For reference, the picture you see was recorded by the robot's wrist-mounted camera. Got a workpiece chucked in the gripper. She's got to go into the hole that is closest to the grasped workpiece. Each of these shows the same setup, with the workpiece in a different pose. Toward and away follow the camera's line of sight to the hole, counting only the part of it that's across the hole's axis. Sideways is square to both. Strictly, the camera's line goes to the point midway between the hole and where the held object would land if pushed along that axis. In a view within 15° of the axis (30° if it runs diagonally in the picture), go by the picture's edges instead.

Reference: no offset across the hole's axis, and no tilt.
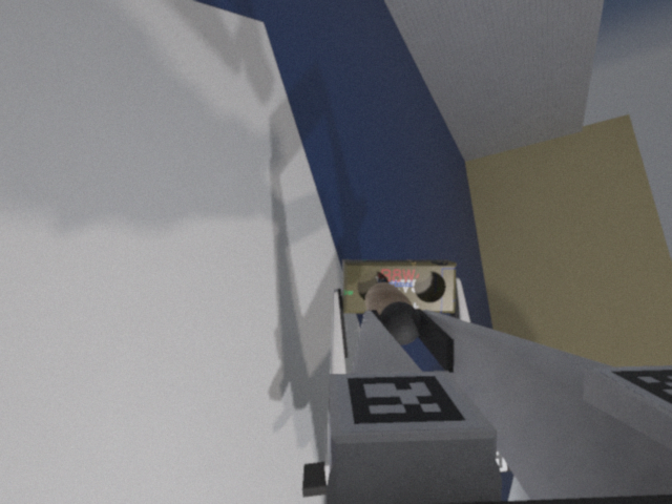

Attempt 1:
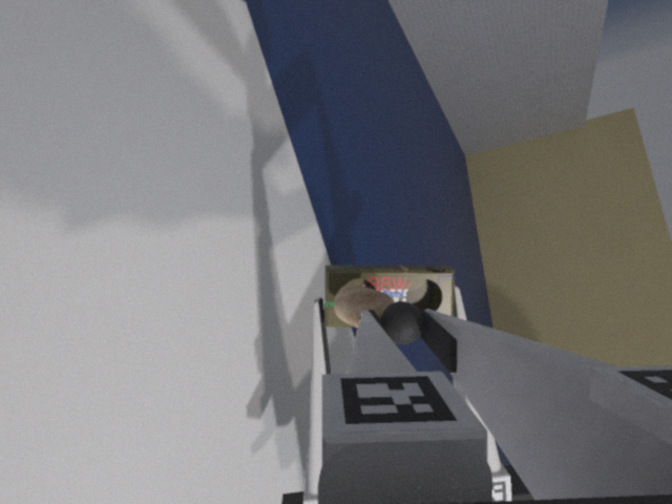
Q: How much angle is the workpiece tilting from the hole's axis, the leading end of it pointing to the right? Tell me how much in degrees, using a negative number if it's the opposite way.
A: -25
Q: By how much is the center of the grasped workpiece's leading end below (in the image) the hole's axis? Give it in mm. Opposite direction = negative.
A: 0
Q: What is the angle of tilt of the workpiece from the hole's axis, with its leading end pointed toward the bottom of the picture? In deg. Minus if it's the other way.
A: +1
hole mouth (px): [359, 297]

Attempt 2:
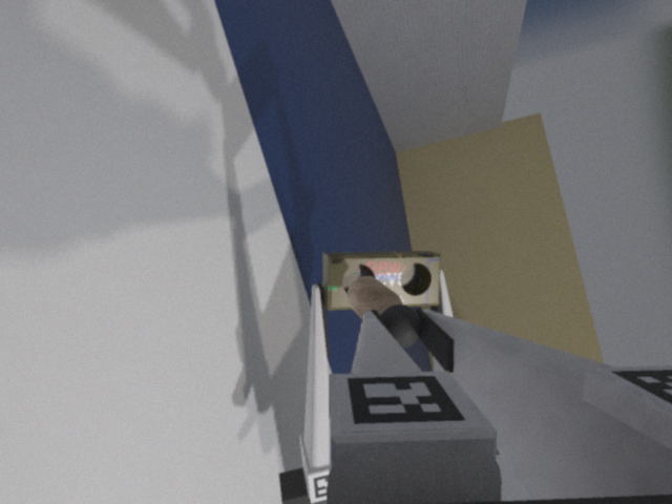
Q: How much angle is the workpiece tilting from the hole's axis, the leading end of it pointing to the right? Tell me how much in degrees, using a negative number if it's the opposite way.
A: -2
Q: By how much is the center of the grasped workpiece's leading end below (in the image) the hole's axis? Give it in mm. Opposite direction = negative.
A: +1
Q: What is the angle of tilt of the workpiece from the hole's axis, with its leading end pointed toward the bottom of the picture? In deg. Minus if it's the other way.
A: -5
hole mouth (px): [359, 281]

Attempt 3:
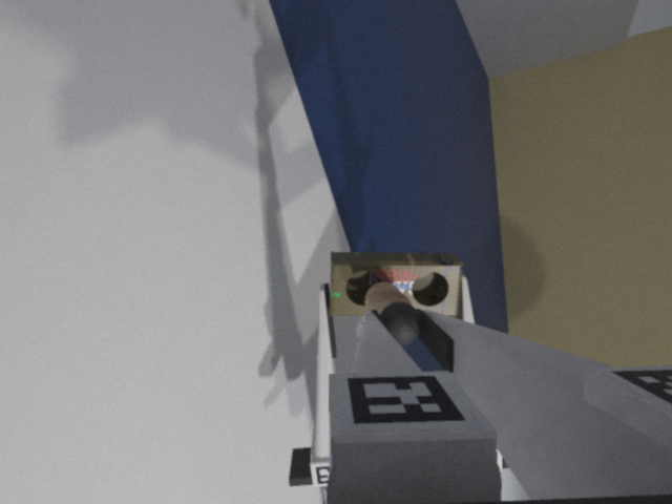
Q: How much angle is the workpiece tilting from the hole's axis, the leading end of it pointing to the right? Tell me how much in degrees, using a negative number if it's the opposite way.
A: -5
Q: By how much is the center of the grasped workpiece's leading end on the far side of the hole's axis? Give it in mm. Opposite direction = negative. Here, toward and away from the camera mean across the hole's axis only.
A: +5
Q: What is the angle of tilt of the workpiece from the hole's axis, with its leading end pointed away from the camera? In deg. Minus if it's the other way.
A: +11
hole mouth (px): [364, 288]

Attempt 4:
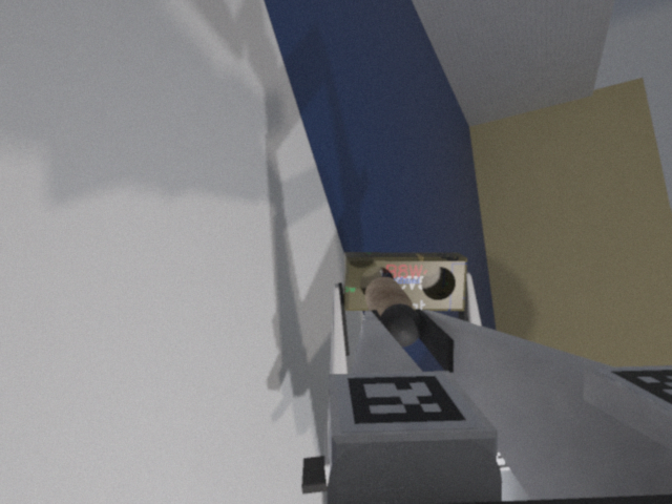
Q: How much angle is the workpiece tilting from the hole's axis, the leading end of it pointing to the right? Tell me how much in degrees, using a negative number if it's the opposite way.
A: 0
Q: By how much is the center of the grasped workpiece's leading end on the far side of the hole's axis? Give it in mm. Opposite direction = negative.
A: 0
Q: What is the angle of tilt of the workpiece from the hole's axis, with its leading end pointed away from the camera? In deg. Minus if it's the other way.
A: 0
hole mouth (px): [377, 283]
